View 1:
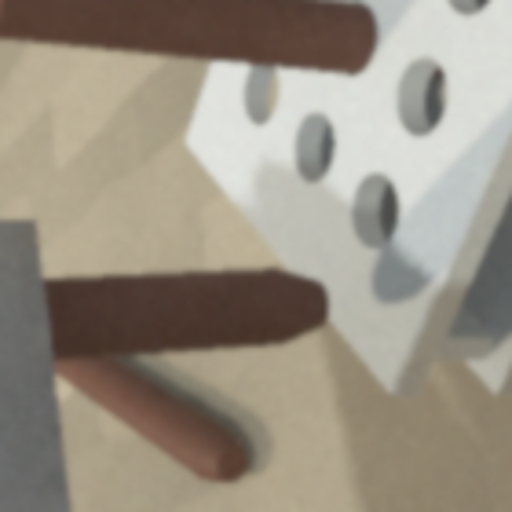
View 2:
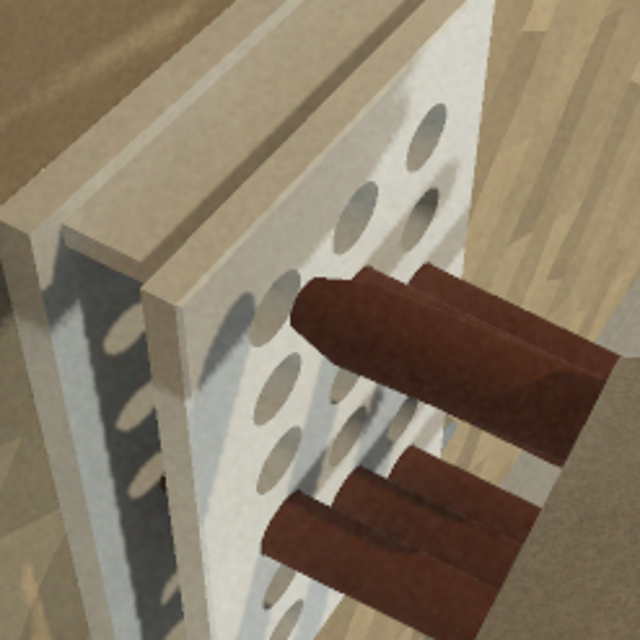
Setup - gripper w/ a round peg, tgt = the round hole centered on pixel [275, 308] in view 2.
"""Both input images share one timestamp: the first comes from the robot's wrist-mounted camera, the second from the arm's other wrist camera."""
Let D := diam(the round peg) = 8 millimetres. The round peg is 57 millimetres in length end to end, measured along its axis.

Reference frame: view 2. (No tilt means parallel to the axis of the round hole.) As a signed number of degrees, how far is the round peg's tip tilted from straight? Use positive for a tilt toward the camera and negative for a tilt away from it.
-4°
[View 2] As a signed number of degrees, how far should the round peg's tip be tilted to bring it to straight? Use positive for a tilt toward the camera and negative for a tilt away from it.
+4°
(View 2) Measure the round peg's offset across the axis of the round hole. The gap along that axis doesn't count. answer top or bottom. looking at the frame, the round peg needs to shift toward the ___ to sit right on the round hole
bottom
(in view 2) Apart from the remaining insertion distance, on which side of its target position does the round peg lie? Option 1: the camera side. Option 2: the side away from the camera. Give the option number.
1
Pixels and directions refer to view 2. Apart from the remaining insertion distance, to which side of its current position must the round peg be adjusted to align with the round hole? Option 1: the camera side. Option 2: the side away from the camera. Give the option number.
2
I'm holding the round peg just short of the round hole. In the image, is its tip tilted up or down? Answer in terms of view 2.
Down
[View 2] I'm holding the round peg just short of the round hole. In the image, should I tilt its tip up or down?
Up
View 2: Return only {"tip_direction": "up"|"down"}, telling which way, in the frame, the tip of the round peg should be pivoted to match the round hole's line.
{"tip_direction": "up"}
